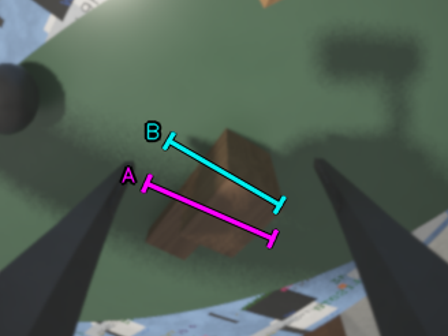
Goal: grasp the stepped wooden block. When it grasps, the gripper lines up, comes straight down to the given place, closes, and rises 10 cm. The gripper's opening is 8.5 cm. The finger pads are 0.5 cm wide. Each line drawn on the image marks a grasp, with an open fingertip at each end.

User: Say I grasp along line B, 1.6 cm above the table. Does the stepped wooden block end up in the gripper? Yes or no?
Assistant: Yes
